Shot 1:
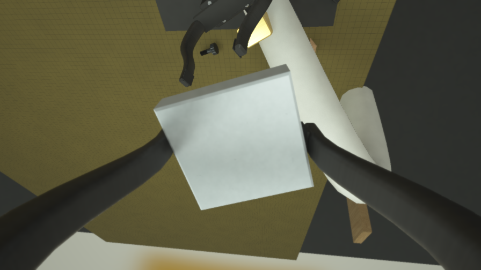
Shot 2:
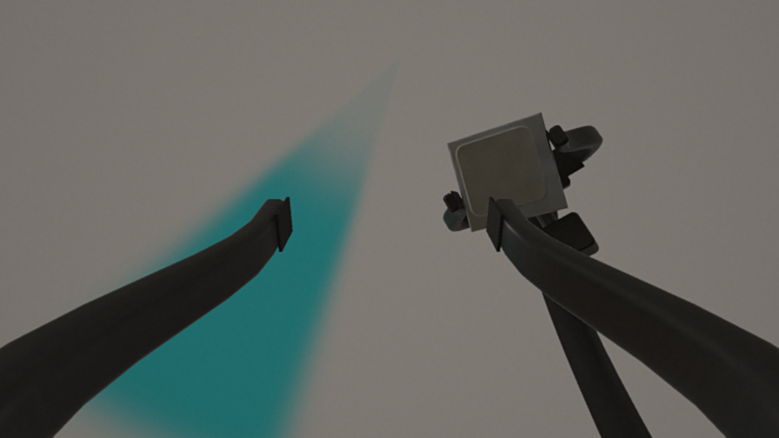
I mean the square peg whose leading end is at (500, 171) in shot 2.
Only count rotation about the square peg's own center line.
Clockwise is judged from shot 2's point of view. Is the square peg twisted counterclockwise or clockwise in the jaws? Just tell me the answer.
Clockwise
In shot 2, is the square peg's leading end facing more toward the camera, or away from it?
Toward
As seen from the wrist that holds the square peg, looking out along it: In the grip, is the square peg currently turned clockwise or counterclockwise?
Counterclockwise
